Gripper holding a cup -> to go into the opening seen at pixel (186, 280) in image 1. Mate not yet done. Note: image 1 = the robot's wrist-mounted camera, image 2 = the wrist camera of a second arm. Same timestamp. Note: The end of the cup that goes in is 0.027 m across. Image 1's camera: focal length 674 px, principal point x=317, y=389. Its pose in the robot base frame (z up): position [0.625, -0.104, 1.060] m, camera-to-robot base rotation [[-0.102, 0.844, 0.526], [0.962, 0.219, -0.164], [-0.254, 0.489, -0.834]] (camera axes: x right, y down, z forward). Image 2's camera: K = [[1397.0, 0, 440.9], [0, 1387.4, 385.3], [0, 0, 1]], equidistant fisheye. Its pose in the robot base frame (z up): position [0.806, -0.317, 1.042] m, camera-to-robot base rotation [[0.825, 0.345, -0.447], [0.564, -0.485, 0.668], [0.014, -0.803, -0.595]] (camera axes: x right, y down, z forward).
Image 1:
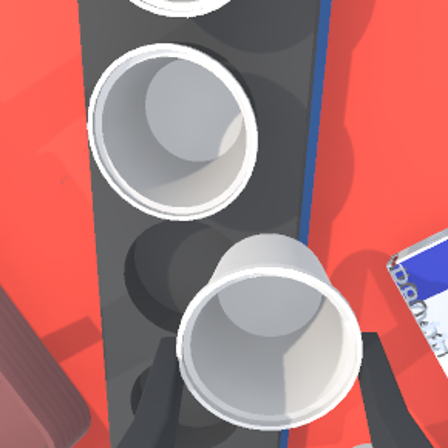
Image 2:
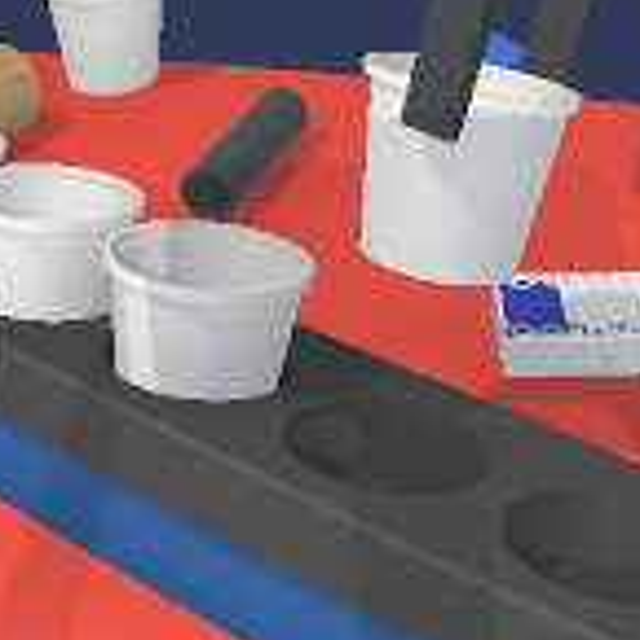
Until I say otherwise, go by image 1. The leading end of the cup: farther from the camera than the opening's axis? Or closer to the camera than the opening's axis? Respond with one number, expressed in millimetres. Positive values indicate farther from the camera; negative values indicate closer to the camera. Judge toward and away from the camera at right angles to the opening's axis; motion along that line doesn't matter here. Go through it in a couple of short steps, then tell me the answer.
Image 1: leading end at x=270, y=288, opening at x=186, y=280
Image 2: leading end at x=437, y=259, opening at x=387, y=443
Let g be the gap along the axis, d the offset away from image 1's camera, and s the offset to the right in image 1
s ≈ 20.8 mm
In image 1 it looks -5.8 mm out along the axis: 0.42 g + 0.9 d - 0.12 s = -5.8
In image 2 it looks 32.9 mm out along the axis: 0.9 g - 0.3 d + 0.32 s = 32.9
Solving: g = 24.2 mm, d = -15.0 mm
Answer: -15.0

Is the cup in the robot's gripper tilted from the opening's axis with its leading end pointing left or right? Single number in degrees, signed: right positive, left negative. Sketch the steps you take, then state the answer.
Leading end at x=270, y=288
30 mm back along its center line: x=270, y=348
If it were straight, that would be at x=262, y=348
The difference has a component of 7.1 px right
At about 4.97 px/mm, that's 7.1 / 4.97 = 1.4 mm
Its rear end leans asin(1.4 / 30) = 3° that way, so its leading end points left
Answer: -3
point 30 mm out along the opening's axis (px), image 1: x=167, y=329
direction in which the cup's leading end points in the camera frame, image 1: [-0.06, -0.53, 0.85]
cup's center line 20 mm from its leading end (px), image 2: x=459, y=148
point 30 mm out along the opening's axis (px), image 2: x=416, y=271
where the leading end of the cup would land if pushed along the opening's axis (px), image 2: x=415, y=385
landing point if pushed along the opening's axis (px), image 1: x=274, y=252
